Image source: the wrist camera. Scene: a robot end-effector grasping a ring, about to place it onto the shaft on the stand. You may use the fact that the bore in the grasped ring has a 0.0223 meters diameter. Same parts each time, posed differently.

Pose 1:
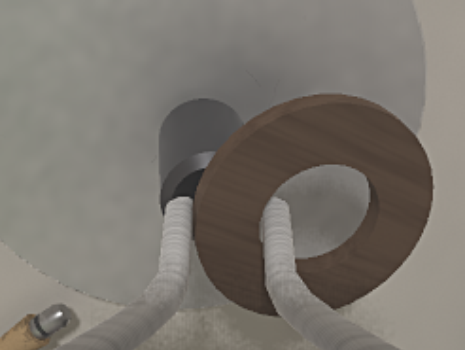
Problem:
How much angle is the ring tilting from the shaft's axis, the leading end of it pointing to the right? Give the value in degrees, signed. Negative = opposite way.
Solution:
-6
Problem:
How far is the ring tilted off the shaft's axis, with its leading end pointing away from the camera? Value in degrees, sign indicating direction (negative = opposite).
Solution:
-3
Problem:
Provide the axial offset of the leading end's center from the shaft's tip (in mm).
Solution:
3.7 mm

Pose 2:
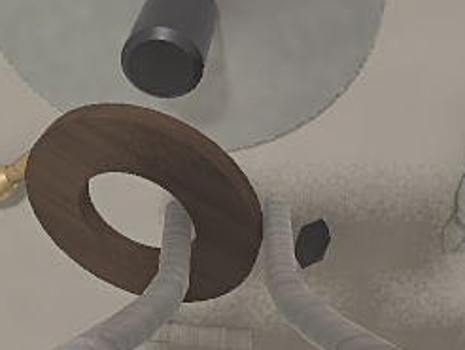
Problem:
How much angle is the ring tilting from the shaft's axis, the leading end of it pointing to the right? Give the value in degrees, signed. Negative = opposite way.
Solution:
9
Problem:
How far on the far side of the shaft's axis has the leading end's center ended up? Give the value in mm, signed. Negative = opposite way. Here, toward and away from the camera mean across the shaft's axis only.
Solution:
1.4
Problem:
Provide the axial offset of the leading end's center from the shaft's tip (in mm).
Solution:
40.5 mm

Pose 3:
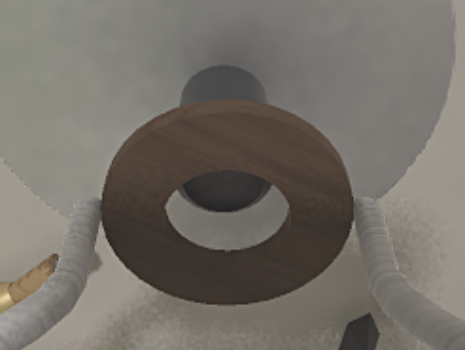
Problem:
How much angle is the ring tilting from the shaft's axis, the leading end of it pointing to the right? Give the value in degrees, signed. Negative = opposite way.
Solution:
0
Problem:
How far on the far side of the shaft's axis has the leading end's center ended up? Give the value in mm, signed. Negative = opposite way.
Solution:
0.7
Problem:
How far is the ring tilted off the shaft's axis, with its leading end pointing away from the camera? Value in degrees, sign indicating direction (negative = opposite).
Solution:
0
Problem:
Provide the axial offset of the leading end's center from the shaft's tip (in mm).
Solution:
6.5 mm

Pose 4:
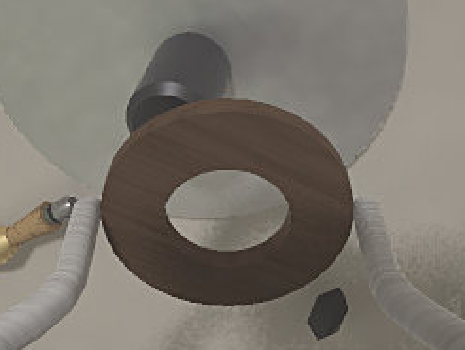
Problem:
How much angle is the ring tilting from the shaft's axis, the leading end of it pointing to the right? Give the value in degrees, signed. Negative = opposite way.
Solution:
-7
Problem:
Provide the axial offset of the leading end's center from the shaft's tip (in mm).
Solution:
23.1 mm

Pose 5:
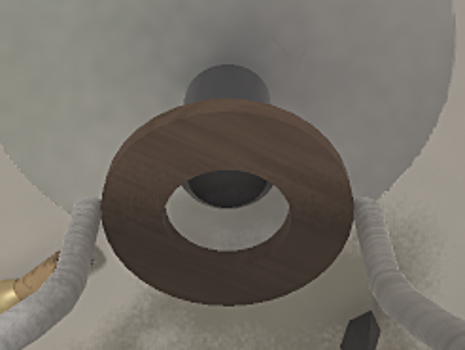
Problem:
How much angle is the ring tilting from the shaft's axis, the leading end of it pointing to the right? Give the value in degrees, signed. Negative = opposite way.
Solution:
0
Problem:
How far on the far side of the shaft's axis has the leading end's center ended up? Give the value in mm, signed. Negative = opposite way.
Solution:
0.0
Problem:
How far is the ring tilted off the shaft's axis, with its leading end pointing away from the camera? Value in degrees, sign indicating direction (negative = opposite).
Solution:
0
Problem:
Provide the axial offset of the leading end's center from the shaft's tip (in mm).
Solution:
8.7 mm

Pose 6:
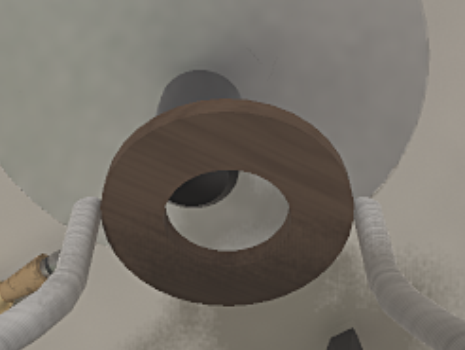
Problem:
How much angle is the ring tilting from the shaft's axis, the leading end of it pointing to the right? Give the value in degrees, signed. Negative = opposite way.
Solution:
-3
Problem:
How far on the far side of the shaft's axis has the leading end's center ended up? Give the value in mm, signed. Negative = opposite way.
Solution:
-1.5
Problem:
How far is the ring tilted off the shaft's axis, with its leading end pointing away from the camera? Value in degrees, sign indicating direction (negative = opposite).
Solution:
-3
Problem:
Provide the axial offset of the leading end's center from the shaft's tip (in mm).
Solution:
10.7 mm

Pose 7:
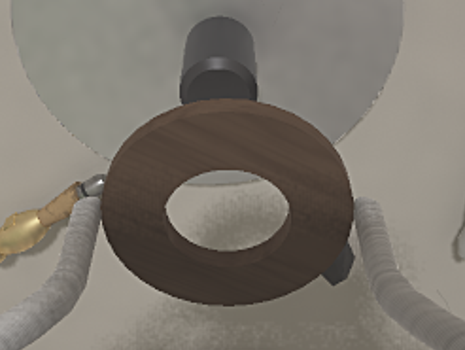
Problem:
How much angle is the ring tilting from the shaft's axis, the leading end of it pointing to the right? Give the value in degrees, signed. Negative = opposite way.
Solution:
0
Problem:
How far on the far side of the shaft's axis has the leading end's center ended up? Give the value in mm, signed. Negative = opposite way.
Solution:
-4.3
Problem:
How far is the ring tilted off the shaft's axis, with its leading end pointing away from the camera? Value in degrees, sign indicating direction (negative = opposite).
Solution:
0
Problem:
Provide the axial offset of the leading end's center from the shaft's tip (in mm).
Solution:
46.9 mm

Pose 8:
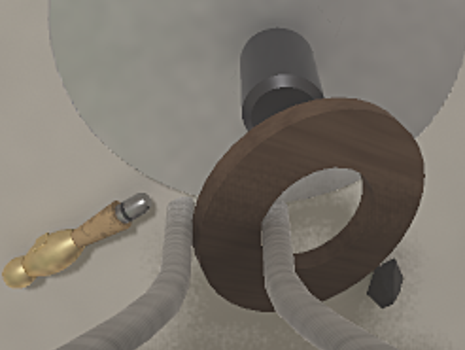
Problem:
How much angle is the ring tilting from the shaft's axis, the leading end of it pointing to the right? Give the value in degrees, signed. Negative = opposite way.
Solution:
-20
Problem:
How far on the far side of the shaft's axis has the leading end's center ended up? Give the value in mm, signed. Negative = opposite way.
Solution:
-1.6
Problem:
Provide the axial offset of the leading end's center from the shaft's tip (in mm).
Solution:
34.0 mm
